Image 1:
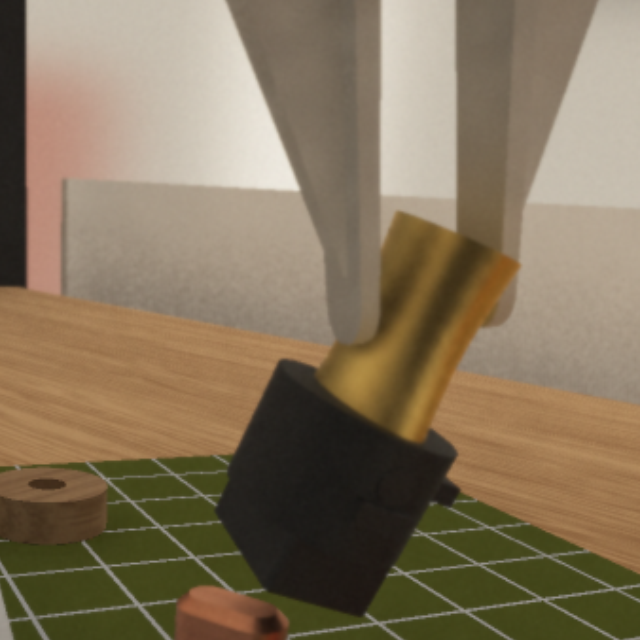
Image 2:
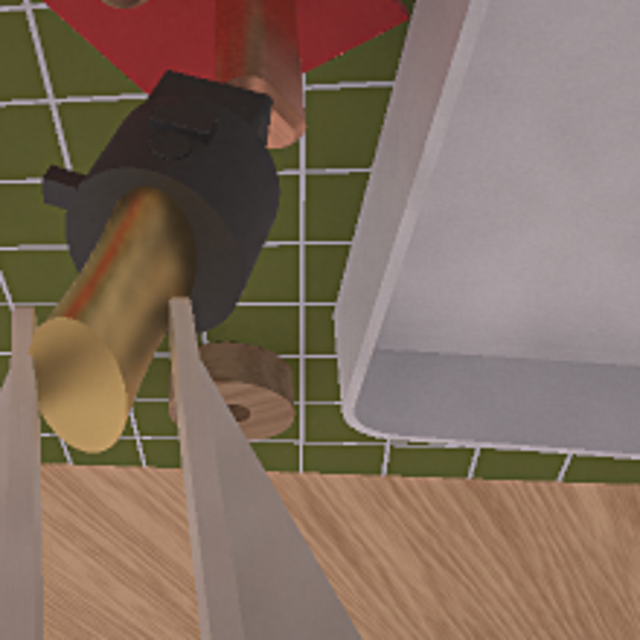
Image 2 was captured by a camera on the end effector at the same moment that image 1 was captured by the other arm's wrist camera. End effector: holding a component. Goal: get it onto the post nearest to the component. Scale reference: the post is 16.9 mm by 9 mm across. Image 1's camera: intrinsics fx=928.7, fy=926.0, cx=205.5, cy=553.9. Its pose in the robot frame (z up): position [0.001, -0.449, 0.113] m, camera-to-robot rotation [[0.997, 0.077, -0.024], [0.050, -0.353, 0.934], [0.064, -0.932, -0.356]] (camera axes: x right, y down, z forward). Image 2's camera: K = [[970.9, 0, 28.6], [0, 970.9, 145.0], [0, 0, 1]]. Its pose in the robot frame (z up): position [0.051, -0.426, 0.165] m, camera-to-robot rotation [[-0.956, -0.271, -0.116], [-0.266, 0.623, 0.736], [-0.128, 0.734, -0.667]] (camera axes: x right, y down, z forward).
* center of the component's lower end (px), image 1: [284, 561]
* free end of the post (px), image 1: [232, 601]
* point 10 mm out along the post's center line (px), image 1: [238, 533]
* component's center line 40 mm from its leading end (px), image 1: [426, 292]
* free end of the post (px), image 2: [260, 121]
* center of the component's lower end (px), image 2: [212, 146]
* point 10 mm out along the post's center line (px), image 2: [263, 171]
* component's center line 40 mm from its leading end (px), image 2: [101, 343]
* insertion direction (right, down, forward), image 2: [0.13, -0.73, 0.67]
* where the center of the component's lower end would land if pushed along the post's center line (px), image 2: [212, 119]
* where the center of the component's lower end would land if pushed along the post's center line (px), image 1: [281, 597]
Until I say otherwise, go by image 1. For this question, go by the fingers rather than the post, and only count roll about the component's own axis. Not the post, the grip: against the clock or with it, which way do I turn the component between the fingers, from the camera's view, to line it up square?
against
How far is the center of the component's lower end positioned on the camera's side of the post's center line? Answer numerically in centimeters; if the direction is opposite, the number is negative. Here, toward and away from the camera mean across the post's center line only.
-0.27
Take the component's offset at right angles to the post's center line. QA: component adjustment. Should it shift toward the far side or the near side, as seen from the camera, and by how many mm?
Near side, 2.7 mm
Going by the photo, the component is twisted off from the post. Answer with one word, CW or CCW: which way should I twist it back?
CCW
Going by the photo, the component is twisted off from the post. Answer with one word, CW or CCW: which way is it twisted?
CW
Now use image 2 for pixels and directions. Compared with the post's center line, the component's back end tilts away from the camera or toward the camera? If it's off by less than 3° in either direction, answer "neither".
toward
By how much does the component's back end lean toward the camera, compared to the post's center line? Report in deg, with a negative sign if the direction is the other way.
9
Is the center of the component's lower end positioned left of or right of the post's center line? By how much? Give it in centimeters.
left, 0.72 cm
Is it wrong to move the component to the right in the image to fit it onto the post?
No
